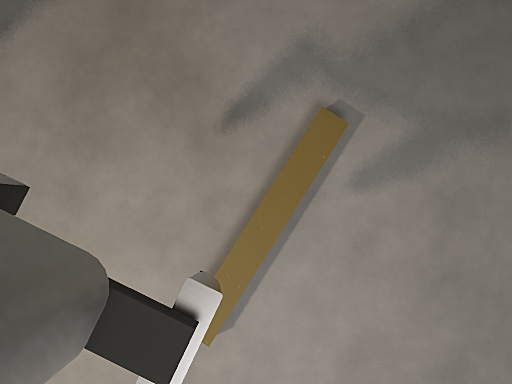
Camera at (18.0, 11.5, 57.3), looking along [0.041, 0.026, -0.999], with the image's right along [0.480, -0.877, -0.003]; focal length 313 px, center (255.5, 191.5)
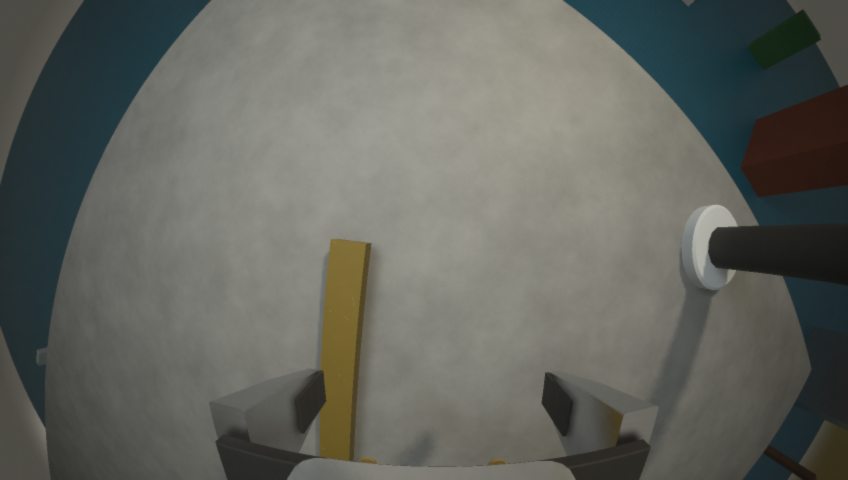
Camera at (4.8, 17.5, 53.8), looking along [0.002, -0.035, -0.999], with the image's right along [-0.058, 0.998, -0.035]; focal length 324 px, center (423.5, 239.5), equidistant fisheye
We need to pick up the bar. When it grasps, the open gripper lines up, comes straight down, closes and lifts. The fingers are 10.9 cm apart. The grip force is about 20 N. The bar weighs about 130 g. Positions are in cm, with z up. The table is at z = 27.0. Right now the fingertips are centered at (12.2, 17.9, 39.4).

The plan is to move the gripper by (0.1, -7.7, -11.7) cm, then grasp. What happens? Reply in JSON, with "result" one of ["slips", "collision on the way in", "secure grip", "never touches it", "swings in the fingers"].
{"result": "secure grip"}

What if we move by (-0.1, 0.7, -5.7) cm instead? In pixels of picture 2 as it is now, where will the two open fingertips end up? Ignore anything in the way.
(362, 350) and (527, 350)

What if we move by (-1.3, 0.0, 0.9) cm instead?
(318, 370) and (553, 372)

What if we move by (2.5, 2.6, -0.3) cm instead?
(375, 431) and (576, 423)

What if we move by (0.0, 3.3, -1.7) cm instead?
(393, 380) and (585, 372)

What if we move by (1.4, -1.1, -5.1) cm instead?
(335, 369) and (500, 373)

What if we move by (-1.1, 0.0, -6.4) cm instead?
(355, 331) and (516, 332)

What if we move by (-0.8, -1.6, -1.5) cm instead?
(306, 356) and (508, 362)

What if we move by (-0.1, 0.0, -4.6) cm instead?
(348, 354) and (521, 355)
